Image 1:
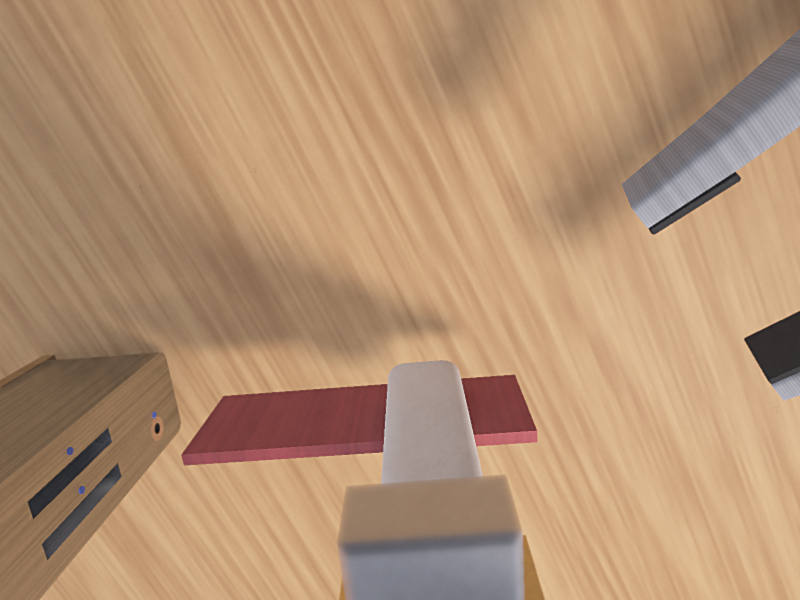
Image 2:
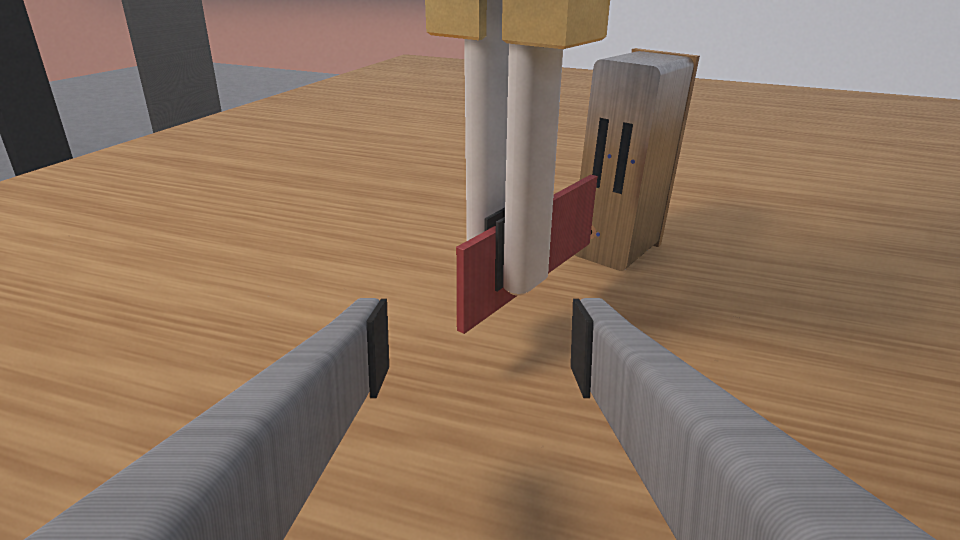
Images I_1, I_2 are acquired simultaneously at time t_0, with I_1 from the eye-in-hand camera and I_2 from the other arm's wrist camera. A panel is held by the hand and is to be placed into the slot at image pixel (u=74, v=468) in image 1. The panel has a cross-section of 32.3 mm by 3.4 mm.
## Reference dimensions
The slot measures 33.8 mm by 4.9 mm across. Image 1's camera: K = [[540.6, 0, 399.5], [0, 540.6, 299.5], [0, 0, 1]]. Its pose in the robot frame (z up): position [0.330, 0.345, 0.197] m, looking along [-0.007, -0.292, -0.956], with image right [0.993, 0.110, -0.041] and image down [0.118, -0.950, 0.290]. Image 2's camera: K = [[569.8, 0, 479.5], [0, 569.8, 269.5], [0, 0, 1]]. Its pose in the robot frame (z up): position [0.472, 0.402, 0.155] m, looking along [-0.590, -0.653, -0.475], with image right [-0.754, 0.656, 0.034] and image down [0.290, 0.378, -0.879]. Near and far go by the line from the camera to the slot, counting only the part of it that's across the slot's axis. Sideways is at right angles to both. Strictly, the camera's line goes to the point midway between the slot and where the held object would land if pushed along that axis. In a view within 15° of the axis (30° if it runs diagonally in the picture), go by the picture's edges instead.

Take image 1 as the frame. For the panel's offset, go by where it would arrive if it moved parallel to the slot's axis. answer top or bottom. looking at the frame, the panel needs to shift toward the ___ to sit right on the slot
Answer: bottom

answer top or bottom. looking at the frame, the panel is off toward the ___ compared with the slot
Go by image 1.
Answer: top

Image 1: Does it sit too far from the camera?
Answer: Yes.

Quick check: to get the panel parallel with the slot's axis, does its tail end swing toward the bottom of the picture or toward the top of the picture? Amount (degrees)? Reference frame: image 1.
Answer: Down, 0.4°
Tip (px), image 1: [204, 427]
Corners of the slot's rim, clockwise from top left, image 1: [27, 501], [108, 427], [112, 441], [33, 519]
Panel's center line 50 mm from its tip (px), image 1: [376, 415]
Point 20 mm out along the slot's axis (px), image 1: [147, 464]
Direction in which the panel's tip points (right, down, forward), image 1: [-1.00, 0.08, 0.06]
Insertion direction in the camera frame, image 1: [-0.99, 0.08, 0.07]
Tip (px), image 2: [590, 210]
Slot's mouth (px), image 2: [622, 159]
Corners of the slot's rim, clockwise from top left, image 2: [623, 122], [633, 123], [621, 194], [612, 191]
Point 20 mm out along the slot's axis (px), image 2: [603, 169]
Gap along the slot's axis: 29 mm
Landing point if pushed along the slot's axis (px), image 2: [618, 192]
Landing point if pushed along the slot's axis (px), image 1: [108, 433]
